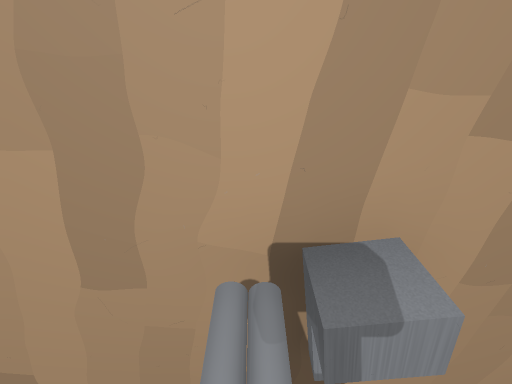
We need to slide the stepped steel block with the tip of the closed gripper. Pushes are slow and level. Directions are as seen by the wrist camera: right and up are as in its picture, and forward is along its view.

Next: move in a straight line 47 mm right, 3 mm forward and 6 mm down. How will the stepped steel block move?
It slides, and turns clockwise by about 30° (seen from above).

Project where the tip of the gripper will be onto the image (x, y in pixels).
(356, 305)

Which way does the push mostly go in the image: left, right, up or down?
right

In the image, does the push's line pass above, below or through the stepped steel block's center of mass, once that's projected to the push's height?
Above it

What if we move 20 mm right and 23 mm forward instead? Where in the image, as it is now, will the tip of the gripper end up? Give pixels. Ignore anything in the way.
(289, 277)
